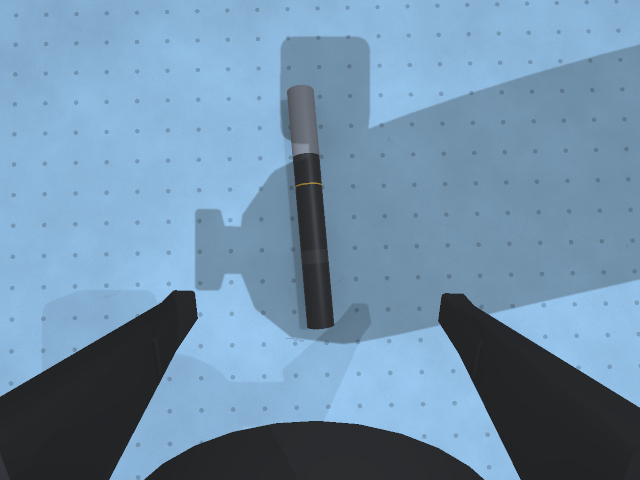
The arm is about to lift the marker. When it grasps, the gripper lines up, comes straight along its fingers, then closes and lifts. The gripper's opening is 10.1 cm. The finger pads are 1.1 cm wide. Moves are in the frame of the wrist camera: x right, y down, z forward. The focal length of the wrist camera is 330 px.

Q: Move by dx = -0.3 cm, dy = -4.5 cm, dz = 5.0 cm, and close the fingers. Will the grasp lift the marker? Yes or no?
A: No

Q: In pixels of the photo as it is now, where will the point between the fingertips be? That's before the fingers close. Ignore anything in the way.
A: (313, 209)

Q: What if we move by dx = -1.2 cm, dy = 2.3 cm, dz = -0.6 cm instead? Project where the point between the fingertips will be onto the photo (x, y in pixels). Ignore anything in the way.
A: (288, 366)

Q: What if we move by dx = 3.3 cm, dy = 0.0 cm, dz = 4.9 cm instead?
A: (376, 288)
